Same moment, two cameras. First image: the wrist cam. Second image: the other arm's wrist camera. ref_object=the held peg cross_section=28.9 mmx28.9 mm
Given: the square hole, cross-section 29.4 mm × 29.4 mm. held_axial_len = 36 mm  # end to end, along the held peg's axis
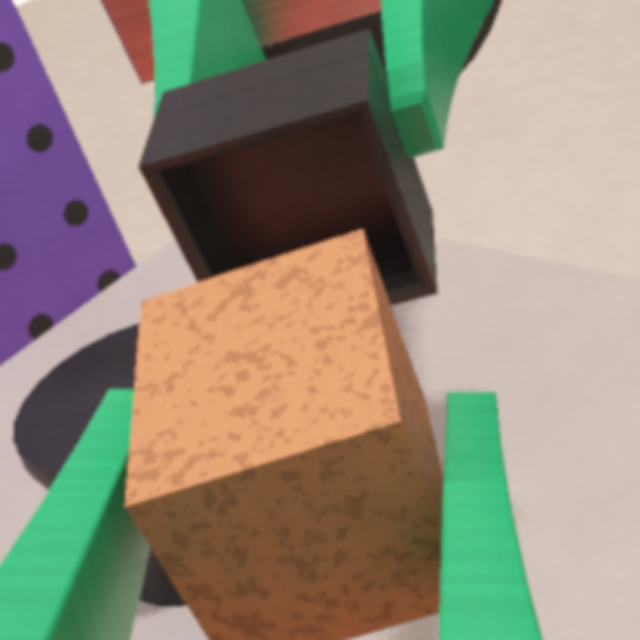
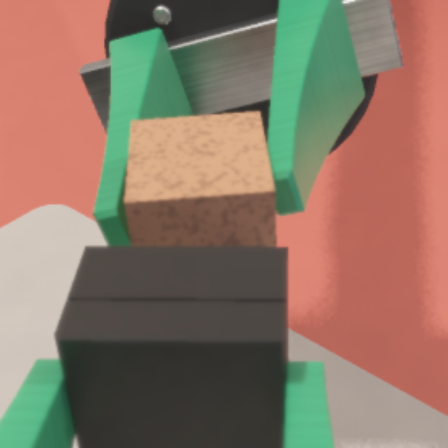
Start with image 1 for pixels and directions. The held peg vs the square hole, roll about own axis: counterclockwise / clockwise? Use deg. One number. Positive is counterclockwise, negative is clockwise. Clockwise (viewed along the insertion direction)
-1

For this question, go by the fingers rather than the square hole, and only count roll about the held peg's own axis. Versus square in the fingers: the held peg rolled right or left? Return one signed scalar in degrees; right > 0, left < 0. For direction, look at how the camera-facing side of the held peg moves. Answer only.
-15

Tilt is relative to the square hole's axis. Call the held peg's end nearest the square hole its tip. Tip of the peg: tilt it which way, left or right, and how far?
7° to the right

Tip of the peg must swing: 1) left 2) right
2

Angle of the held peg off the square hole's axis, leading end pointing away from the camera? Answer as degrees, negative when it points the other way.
2

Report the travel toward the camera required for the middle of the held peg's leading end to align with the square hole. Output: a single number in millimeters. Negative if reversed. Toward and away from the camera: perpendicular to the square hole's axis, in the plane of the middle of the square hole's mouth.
2

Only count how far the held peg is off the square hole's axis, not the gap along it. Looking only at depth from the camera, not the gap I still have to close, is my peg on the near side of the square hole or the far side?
It's on the far side.

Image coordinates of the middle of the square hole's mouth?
(293, 232)

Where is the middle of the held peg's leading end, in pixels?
(290, 352)

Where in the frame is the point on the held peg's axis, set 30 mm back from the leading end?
(305, 514)

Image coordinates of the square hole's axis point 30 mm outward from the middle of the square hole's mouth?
(279, 362)

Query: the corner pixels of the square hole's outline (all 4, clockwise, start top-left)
(159, 176), (356, 118), (419, 286), (238, 333)

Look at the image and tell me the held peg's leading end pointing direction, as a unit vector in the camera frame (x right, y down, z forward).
[-0.13, -0.58, 0.80]

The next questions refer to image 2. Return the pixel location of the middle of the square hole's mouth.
(193, 325)

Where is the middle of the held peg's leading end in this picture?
(206, 259)

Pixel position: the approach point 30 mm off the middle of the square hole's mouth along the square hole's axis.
(208, 233)

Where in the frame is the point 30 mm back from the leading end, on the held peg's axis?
(201, 186)

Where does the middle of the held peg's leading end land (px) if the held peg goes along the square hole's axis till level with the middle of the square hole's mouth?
(193, 337)

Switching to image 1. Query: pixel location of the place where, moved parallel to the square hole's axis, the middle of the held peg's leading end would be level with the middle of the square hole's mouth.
(301, 247)

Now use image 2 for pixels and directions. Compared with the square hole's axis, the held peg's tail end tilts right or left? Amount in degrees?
left, 7°

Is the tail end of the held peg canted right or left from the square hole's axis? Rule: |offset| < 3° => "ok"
left
